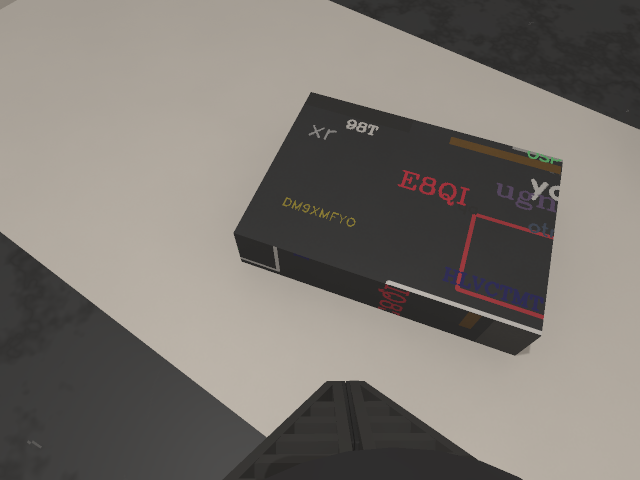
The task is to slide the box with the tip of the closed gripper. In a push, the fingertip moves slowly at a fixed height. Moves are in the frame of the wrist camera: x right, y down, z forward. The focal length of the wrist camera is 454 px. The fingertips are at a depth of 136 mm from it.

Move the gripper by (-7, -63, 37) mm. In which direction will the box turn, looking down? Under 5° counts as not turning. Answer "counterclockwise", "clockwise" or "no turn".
clockwise

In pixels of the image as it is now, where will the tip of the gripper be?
(321, 190)

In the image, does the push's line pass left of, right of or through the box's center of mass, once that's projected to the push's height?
Left of it

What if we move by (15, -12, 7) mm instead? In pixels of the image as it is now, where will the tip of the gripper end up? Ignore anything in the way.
(390, 342)
